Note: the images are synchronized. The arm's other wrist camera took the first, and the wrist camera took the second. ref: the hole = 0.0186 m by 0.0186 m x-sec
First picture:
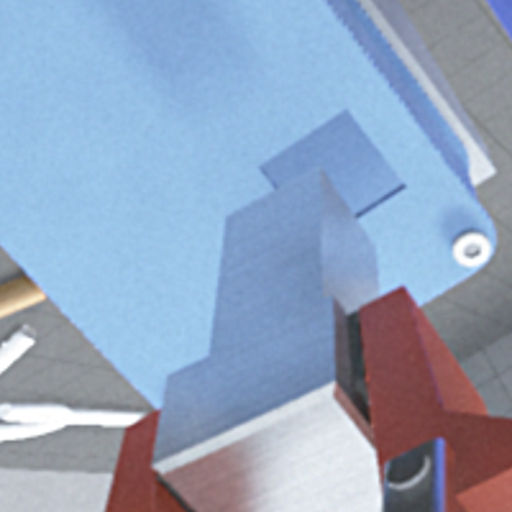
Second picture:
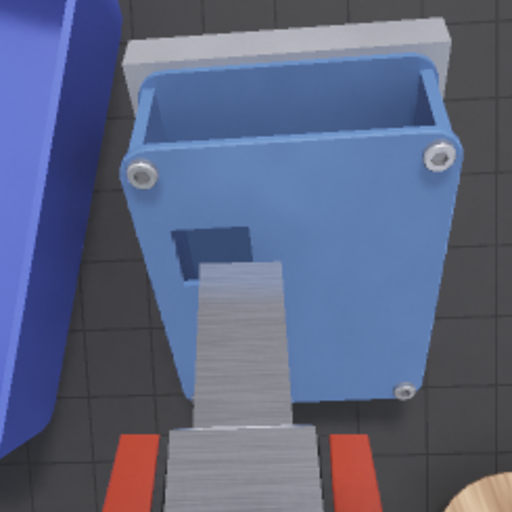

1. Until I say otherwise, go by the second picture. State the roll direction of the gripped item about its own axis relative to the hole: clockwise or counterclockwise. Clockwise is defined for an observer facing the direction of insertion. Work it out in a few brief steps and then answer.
Across its leading end, its midline runs from (205, 290) to (278, 288)
Matched to the hole, that would run from (205, 292) to (278, 286)
So it's rolled about 4° clockwise
Answer: clockwise
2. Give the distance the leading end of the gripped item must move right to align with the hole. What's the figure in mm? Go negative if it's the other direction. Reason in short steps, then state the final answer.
Leading end at (241, 289), hole at (214, 257)
Gap along the axis ≈ 11.3 mm
Pushed straight in, it lands at (243, 255)
Its miss has a component of 28.3 px right
Scale that way ≈ 4.09 px/mm
Offset = 28.3 / 4.09 = 6.9 mm
Answer: -6.9
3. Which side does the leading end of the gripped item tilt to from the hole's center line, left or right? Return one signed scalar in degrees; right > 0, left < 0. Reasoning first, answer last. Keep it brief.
Leading end at (241, 289)
50 mm back along its center line: (244, 484)
If it were straight, that would be at (234, 484)
The difference has a component of 10.0 px right
At about 5.4 px/mm, that's 10.0 / 5.4 = 1.9 mm
Its back end leans asin(1.9 / 50) = 2° that way, so its leading end points left
Answer: -2
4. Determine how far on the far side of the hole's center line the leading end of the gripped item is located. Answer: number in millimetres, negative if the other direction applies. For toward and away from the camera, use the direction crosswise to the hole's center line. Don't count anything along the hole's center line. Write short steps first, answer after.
The second picture: leading end at (241, 289), hole at (214, 257)
The first picture: leading end at (301, 230), hole at (332, 177)
Let g be the gap along the axis, d the offset away from the second picture's camera, and s the offset to the right in the second picture
s ≈ 6.9 mm
In the second picture it looks 6.8 mm out along the axis: 0.69 g + 0.73 d - 0.02 s = 6.8
In the first picture it looks 8.2 mm out along the axis: 0.45 g - 0.84 d + 0.31 s = 8.2
Solving: g = 11.3 mm, d = -1.2 mm
Answer: -1.2
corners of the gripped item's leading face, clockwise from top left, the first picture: (230, 215), (319, 167), (371, 244), (285, 289)
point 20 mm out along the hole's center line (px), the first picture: (338, 233)
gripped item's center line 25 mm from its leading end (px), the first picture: (300, 314)
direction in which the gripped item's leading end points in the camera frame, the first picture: [0.01, -0.37, 0.93]
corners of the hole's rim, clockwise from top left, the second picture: (170, 230), (248, 226), (255, 282), (183, 286)
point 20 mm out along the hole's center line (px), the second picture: (210, 318)
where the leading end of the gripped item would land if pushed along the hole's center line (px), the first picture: (299, 198)
